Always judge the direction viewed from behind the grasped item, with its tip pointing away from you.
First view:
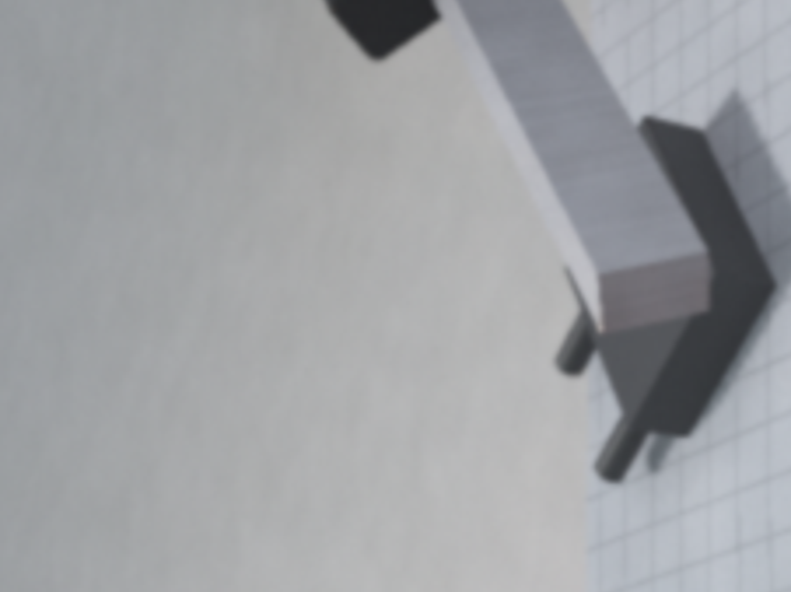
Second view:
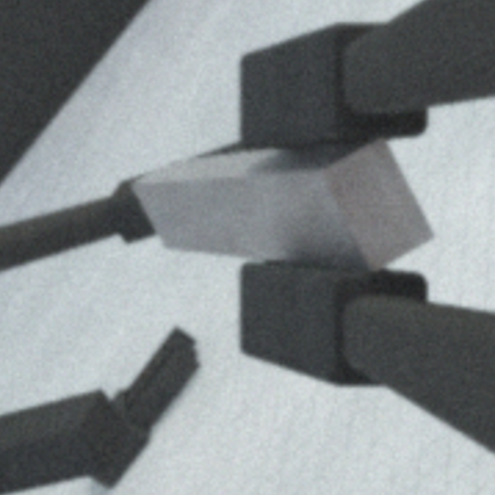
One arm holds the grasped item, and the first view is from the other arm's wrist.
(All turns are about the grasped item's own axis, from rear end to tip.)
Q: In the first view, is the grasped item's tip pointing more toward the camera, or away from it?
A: toward
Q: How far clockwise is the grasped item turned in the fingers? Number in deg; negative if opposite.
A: -29
